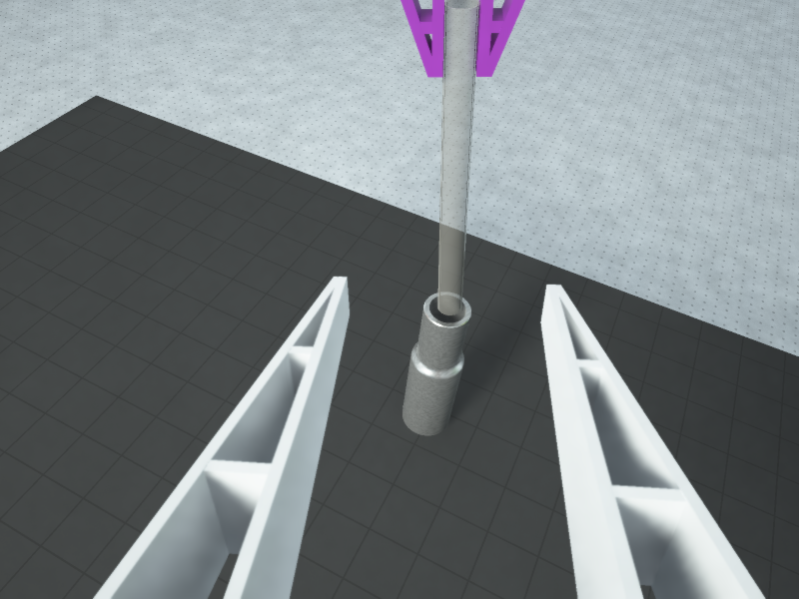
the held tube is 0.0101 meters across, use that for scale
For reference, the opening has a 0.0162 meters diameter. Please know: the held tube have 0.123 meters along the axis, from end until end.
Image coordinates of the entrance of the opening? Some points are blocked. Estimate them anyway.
x=447, y=308
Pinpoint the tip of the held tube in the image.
x=449, y=306
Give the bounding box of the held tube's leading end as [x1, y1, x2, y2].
[437, 298, 461, 315]
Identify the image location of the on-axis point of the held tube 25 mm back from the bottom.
x=451, y=262
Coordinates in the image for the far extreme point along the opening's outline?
x=450, y=295
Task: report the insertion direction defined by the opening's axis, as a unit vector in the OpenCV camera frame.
[-0.07, 0.67, 0.74]
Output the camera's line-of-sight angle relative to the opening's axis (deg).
42
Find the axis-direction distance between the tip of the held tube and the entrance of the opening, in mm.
5.0
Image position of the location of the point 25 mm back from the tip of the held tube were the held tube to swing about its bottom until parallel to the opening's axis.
x=458, y=264
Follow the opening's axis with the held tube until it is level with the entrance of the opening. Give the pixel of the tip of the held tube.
x=448, y=314
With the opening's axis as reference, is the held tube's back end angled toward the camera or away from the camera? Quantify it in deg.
2° away
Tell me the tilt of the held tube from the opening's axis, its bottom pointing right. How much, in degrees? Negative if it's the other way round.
7
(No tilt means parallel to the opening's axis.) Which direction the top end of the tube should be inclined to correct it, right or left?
It should be inclined to the right.
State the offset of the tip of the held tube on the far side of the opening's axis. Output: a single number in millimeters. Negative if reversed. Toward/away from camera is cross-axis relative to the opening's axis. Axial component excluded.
-3.2
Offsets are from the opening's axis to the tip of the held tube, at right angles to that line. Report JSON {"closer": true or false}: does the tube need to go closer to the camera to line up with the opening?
{"closer": false}
